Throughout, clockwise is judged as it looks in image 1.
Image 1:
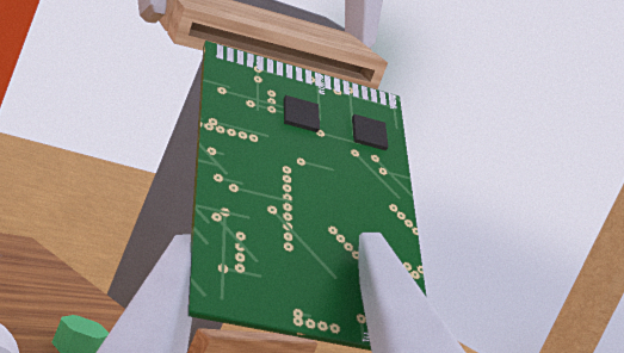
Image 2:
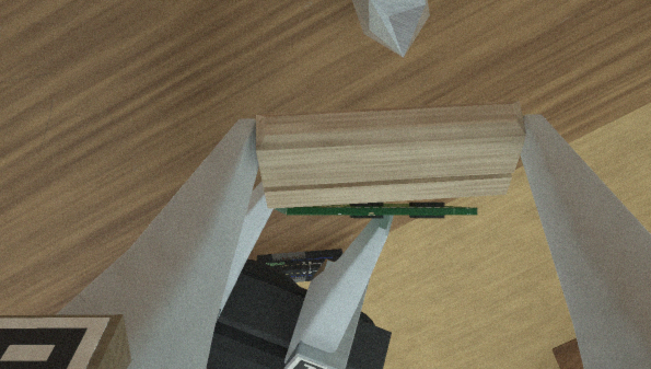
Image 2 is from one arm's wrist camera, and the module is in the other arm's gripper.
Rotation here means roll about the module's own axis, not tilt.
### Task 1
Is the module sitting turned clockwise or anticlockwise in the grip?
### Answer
clockwise
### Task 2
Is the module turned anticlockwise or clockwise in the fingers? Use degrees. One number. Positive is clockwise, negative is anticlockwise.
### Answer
22
